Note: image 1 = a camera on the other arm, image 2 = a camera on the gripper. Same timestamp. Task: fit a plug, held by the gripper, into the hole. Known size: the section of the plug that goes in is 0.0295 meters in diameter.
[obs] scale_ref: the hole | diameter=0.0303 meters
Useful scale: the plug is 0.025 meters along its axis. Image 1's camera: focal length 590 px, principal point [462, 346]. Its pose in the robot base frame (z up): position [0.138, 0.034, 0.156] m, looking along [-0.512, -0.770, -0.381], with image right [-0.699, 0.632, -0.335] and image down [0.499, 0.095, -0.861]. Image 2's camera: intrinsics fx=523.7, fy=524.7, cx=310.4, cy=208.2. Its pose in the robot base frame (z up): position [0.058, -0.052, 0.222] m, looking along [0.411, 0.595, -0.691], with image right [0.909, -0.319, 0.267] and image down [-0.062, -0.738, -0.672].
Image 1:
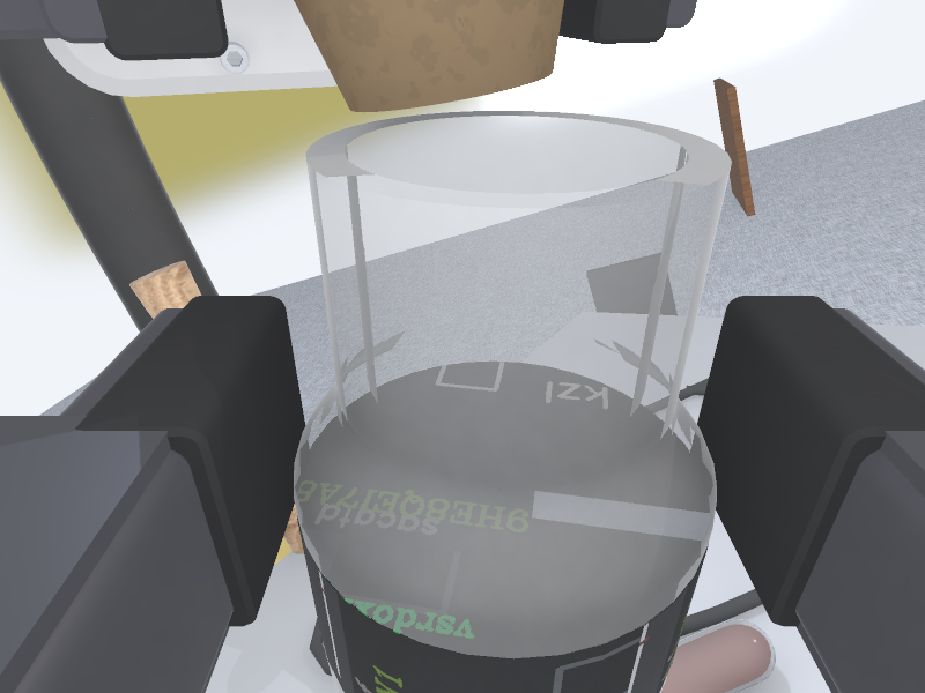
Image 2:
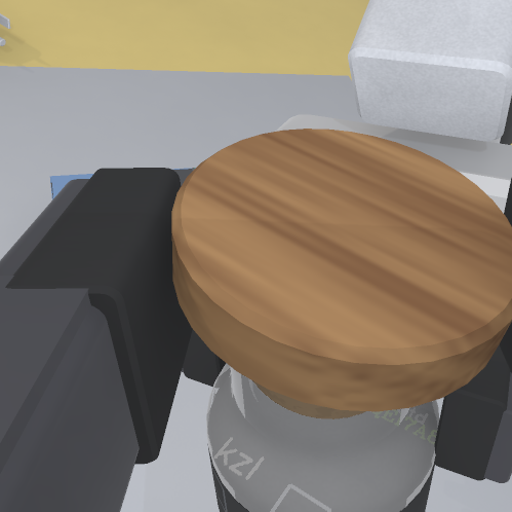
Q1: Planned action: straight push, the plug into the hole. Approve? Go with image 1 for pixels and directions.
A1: No. Tilt the plug's back end 9° right, pivoting on its leading end. Shift the plug 6.5 mm right and 17.5 mm towards the camera. Then slide it straight in.
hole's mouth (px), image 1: [513, 145]
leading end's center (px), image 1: [450, 89]
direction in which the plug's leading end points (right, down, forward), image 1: [0.16, 0.86, 0.48]
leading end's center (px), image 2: [321, 344]
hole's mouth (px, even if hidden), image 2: [325, 275]
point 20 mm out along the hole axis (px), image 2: [327, 176]
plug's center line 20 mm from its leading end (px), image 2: [346, 240]
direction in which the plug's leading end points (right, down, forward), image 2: [-0.14, 0.79, 0.59]
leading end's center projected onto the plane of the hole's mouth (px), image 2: [321, 356]
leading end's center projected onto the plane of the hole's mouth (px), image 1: [450, 111]
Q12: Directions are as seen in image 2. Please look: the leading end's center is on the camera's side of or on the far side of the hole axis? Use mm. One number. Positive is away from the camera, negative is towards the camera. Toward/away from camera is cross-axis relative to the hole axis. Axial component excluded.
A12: -18.7
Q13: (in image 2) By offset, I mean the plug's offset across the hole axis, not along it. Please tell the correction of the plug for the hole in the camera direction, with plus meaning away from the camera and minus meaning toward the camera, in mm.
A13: +18.7 mm
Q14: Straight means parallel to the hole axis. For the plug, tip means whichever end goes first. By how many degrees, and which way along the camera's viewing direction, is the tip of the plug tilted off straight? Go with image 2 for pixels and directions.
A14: 5° away from the camera
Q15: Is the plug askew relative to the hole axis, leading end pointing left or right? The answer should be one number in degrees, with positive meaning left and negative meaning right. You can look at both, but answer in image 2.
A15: 8
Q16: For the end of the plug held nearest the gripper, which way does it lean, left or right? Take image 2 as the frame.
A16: right
